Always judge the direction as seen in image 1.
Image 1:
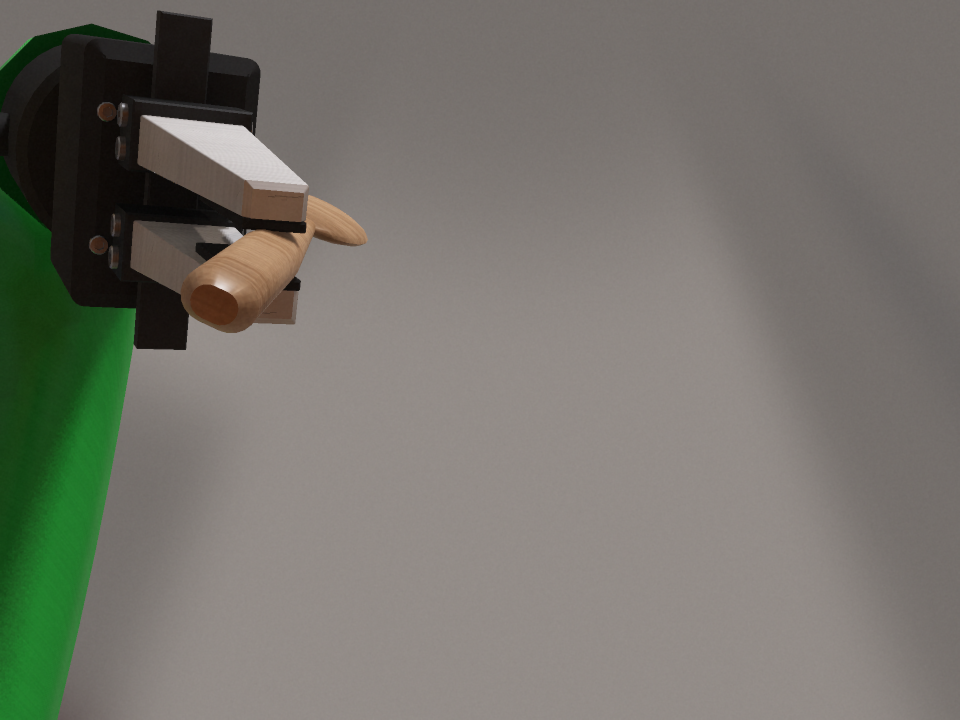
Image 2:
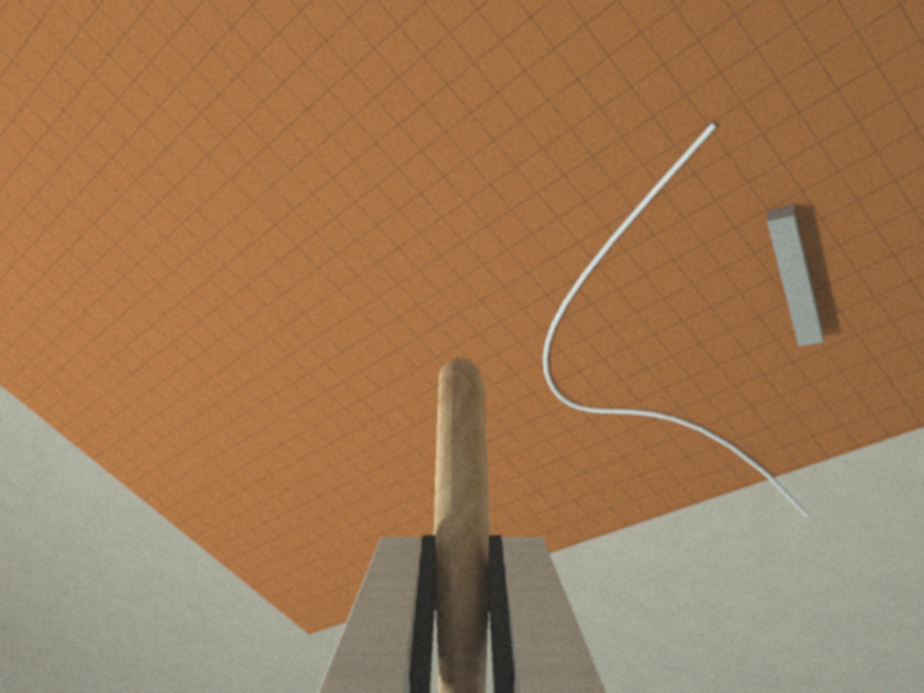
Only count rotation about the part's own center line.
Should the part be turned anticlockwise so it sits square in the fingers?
yes
